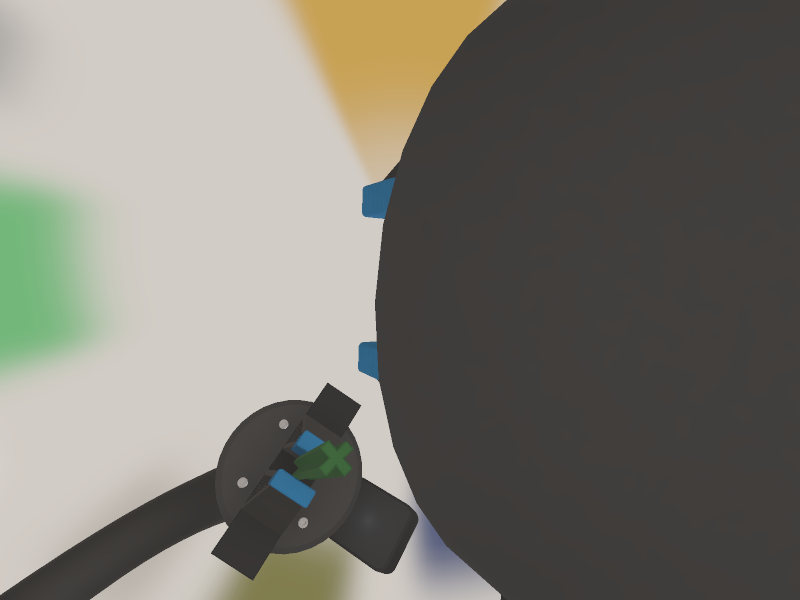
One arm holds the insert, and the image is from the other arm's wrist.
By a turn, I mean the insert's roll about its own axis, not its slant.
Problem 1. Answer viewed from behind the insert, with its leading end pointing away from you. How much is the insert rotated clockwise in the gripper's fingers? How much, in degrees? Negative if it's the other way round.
-15
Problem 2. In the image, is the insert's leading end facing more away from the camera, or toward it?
Toward
